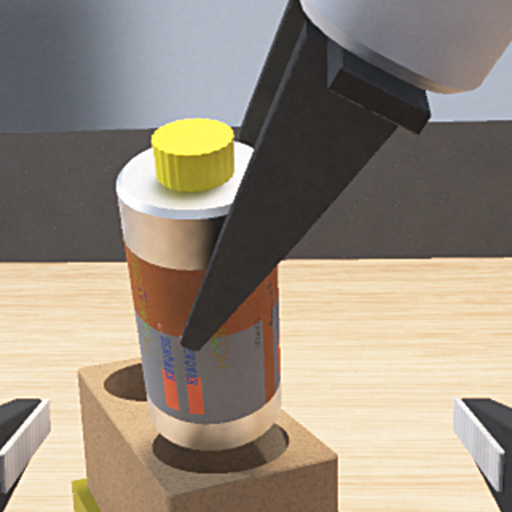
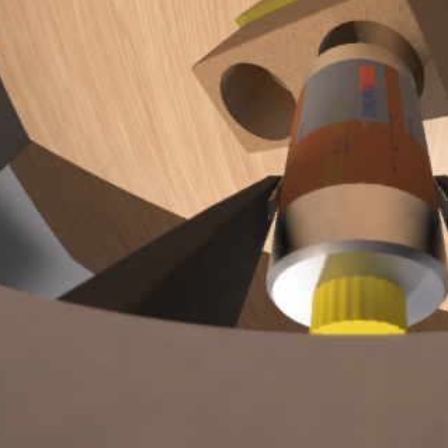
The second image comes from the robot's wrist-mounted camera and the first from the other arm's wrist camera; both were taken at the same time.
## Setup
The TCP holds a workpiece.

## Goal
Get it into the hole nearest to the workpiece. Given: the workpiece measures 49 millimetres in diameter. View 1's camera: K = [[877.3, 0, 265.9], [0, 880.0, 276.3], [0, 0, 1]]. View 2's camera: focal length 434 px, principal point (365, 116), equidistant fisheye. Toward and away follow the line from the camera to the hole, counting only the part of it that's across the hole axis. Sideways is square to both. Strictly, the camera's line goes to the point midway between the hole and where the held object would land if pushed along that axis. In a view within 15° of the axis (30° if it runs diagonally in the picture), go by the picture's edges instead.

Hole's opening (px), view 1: (220, 441)
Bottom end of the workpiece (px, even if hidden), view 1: (215, 405)
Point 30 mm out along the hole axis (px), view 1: (217, 366)
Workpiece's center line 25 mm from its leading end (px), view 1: (211, 353)
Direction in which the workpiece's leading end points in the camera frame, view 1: [0.03, 0.82, 0.58]
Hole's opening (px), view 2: (369, 72)
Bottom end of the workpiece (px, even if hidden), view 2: (358, 92)
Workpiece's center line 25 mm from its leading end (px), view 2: (358, 128)
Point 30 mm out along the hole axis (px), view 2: (343, 109)
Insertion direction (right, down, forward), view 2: [0.34, -0.57, 0.74]
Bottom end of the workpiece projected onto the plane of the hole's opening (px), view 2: (369, 74)
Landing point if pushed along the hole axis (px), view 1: (217, 442)
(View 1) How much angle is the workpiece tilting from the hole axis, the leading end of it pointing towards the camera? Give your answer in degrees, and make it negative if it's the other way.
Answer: -20.7
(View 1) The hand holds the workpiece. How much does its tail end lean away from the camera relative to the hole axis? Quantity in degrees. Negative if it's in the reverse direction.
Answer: -20.7
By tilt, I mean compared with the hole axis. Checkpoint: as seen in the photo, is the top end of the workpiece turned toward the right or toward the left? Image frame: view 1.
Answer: left
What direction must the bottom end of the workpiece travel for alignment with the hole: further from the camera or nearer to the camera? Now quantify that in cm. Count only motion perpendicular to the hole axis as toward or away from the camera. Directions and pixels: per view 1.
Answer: 0.02 cm further
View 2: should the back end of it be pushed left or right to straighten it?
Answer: left
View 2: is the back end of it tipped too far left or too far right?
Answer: right
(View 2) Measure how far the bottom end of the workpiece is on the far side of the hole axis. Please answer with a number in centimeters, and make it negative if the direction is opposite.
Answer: 0.09
